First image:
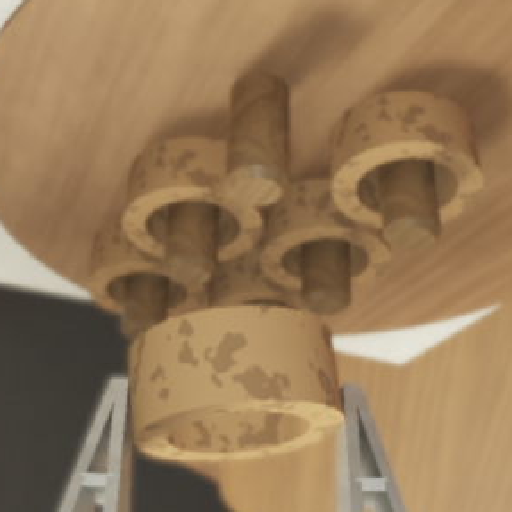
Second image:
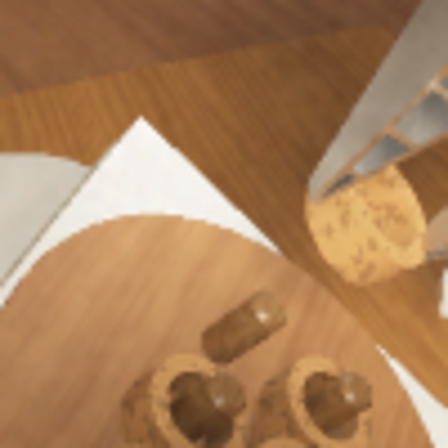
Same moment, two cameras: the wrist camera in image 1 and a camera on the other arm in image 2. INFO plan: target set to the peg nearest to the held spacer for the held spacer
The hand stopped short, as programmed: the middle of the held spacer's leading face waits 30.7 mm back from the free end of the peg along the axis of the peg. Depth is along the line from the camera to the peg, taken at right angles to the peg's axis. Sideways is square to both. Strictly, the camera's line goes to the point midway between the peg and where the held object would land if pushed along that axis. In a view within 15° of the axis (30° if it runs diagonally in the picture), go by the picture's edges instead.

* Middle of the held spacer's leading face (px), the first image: (230, 348)
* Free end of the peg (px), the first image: (257, 192)
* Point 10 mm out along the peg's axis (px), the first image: (256, 241)
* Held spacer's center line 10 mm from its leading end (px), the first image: (237, 413)
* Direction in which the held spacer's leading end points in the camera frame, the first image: [-0.13, -0.95, 0.30]
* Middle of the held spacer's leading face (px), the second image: (345, 230)
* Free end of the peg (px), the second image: (273, 306)
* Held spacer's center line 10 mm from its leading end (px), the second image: (378, 212)
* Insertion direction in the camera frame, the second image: [-0.68, 0.47, 0.56]
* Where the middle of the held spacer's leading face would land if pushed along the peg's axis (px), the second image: (263, 289)
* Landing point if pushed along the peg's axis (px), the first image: (236, 178)
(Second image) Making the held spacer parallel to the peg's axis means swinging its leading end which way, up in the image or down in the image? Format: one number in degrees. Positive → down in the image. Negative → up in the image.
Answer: 6.2
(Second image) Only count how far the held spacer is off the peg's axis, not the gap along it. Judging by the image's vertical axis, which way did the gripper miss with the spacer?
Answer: Up
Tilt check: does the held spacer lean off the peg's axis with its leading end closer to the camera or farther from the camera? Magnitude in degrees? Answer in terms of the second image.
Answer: 3.3° closer
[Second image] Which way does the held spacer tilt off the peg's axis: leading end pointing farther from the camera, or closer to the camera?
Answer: Closer
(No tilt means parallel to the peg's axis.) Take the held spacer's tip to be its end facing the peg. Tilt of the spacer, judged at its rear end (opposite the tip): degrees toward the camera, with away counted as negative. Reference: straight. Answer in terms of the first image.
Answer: -1.7°
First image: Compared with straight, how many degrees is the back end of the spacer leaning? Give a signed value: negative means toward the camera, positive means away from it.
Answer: +1.7°
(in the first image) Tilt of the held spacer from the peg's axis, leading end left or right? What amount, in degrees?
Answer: 6.8° left
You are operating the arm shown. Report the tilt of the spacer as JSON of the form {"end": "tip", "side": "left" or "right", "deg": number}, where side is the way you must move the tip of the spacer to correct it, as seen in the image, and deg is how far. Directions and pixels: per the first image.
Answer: {"end": "tip", "side": "right", "deg": 6.8}
